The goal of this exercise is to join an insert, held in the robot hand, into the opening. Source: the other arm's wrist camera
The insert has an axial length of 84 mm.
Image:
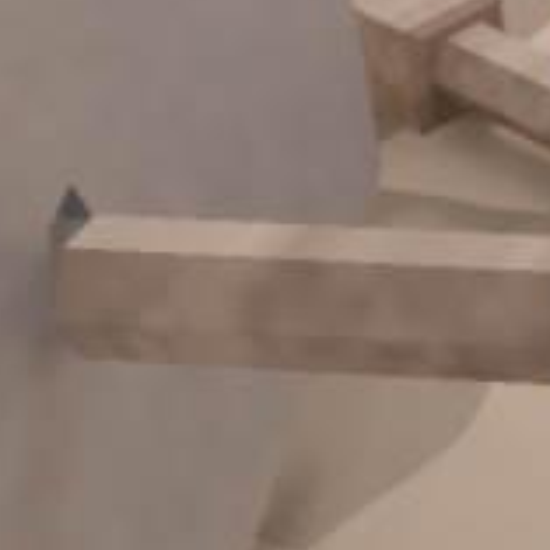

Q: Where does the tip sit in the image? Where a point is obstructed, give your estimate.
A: (87, 286)

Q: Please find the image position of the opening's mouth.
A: (73, 261)

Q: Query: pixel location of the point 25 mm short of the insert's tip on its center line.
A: (496, 307)

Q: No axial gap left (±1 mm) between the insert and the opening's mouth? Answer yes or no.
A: yes

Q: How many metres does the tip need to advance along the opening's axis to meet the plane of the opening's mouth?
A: 0.0008 m

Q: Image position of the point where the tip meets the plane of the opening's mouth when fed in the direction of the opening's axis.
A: (73, 287)

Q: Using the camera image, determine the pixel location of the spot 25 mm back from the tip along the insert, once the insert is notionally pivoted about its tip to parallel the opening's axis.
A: (512, 264)

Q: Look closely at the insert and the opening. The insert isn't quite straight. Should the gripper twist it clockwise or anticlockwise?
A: anticlockwise

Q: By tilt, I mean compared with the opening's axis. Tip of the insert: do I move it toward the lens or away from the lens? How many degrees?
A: Toward the lens, 8°

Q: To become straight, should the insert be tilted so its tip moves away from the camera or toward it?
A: It should be tilted so its tip moves toward the camera.

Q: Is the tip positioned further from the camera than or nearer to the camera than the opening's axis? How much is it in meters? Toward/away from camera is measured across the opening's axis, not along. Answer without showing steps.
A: 0.0000 m

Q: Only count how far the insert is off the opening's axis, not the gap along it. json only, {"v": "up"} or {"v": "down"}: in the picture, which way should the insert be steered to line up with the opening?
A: {"v": "up"}

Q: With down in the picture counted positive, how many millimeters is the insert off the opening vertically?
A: 1.5 mm

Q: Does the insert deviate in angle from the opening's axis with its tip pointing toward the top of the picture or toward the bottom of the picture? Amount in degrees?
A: up, 5°

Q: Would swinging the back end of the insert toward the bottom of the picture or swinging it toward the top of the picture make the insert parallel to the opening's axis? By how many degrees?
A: up, 5°

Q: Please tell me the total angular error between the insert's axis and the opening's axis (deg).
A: 9°
